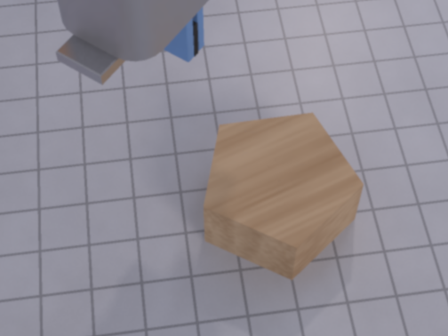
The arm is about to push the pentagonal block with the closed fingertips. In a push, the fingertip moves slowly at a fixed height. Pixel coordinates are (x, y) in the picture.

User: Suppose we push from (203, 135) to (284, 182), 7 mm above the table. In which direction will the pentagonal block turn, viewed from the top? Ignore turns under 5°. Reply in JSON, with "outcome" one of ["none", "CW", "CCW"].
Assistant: {"outcome": "CW"}

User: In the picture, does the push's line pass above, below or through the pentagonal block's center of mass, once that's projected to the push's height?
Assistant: Above it
